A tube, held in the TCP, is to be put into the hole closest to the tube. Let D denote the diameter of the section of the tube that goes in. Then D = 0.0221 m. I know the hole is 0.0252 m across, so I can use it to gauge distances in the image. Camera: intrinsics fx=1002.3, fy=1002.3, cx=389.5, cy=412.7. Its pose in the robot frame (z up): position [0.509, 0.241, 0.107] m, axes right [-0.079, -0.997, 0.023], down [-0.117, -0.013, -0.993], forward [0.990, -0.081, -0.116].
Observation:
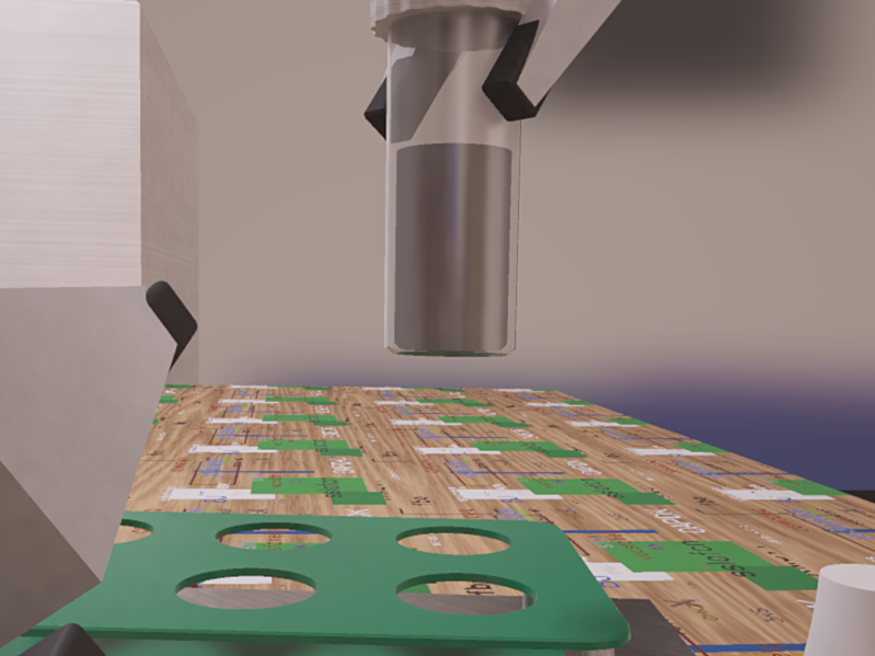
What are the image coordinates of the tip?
(450, 353)
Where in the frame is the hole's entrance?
(466, 592)
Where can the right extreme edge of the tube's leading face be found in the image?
(510, 354)
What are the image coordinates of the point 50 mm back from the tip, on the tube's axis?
(456, 43)
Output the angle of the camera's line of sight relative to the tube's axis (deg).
87.3 degrees
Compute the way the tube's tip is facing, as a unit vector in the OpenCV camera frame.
[-0.01, 0.99, 0.11]
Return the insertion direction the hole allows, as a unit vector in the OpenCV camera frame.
[-0.02, 0.99, 0.12]
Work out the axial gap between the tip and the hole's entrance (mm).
42.4 mm
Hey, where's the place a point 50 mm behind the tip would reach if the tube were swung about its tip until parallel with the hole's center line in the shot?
(459, 42)
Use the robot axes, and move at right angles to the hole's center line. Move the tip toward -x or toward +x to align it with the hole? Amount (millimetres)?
+x, 5.2 mm
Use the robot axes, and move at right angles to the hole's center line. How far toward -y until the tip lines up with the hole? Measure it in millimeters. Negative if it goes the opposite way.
4.8
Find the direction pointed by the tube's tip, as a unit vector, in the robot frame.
[-0.01, -0.01, -1.00]
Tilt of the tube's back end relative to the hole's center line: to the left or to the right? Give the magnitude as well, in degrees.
Left, 0.6 degrees
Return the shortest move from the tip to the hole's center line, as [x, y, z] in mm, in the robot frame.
[5.2, -4.8, 0.0]
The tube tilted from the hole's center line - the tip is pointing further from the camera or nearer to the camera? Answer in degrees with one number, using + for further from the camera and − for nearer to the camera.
-0.5
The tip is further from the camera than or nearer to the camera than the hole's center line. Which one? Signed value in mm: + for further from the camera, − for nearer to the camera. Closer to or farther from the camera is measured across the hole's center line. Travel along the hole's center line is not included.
-5.9
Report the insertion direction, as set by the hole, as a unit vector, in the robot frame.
[0.00, 0.00, -1.00]
